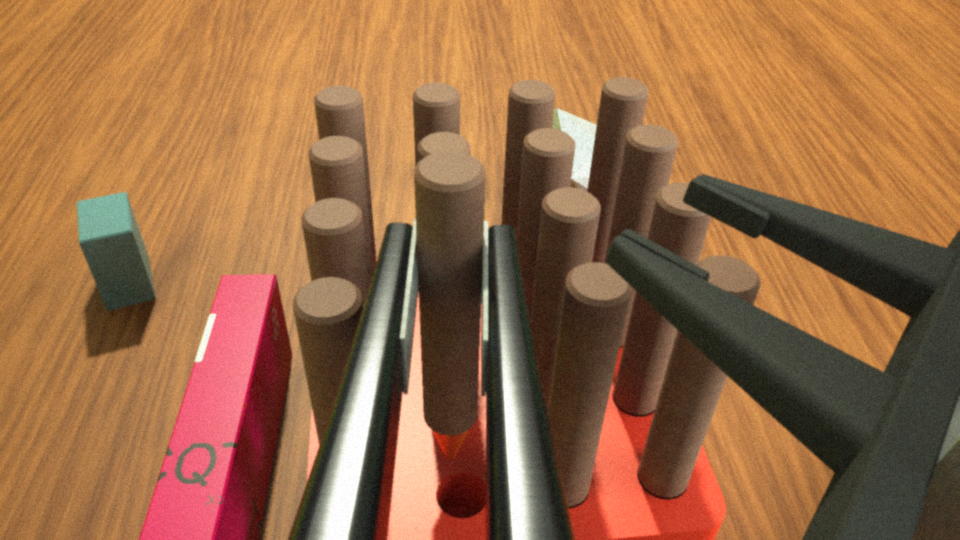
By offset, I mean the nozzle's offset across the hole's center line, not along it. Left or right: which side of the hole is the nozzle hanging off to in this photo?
left
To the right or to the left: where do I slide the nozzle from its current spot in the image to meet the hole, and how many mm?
To the right, 3.2 mm
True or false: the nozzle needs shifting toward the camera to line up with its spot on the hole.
True
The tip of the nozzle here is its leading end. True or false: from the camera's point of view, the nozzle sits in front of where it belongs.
False
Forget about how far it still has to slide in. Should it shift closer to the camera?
Yes
